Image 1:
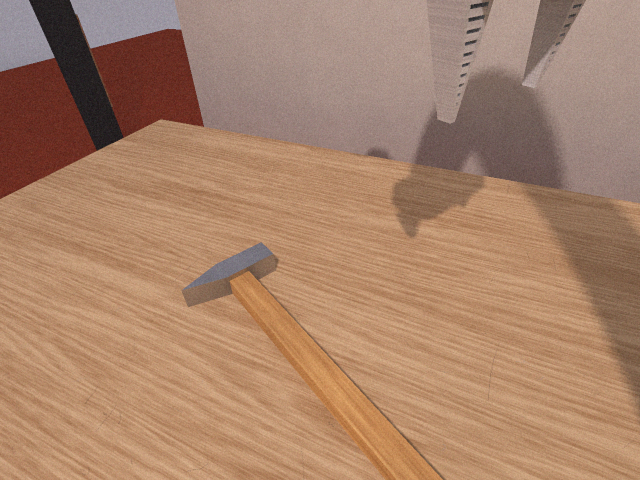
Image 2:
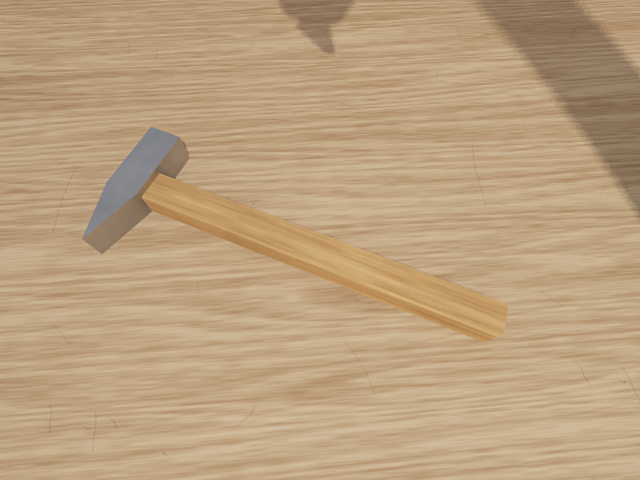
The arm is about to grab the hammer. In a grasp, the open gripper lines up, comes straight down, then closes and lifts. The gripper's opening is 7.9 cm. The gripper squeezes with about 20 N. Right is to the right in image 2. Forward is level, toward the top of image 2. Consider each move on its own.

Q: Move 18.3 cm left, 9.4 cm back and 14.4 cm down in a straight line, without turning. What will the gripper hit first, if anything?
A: Nothing

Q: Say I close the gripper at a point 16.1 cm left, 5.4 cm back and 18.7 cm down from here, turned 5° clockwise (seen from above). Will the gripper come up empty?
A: No.

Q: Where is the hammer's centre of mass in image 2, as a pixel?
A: (165, 190)

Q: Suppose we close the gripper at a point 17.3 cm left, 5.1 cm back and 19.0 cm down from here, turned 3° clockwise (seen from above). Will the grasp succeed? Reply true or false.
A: true

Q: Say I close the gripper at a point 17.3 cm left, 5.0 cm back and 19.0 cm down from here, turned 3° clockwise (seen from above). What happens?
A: It's held firmly, and lifts cleanly.

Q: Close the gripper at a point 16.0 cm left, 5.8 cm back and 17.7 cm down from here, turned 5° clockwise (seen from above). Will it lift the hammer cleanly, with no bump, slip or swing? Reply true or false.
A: false

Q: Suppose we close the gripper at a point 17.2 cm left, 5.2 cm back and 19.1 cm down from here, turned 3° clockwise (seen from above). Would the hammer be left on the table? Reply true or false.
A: false

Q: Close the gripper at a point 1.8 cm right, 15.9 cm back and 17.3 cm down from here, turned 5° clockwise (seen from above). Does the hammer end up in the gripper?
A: No

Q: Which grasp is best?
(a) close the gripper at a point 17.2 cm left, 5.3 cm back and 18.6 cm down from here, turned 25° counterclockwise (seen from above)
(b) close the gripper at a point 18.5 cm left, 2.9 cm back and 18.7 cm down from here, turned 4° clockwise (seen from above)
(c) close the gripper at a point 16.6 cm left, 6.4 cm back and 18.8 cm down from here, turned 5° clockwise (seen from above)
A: (c)

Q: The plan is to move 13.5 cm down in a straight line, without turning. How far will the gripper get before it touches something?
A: All the way

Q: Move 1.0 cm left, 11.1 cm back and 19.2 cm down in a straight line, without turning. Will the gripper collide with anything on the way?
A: No.
